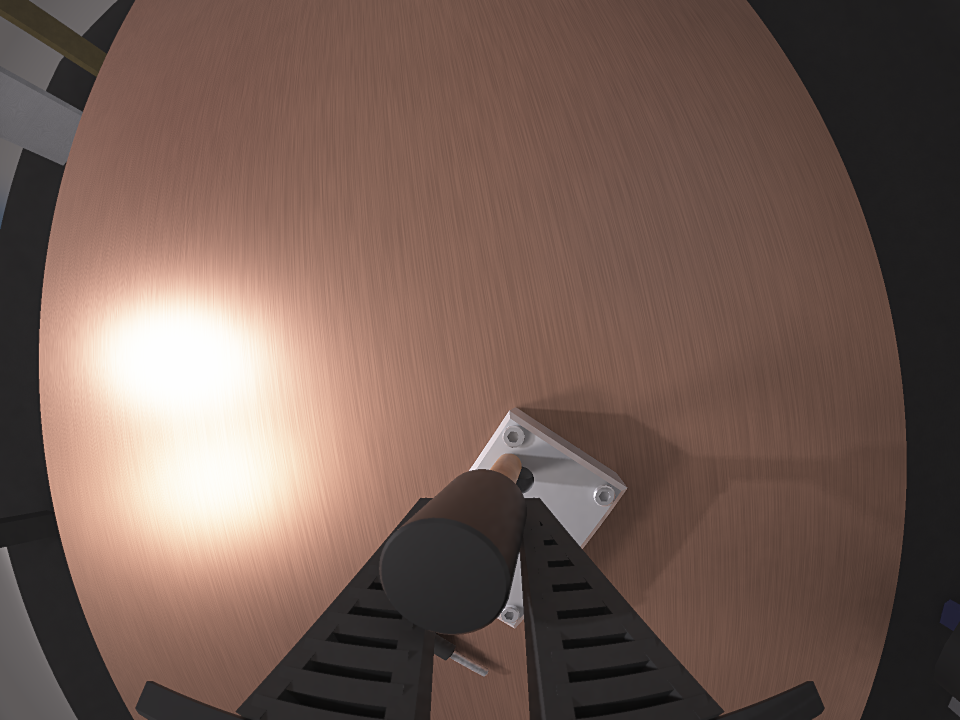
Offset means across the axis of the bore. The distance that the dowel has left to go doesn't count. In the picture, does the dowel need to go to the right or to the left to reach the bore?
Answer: It needs to go to the right.
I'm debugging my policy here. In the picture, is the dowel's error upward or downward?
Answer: Upward
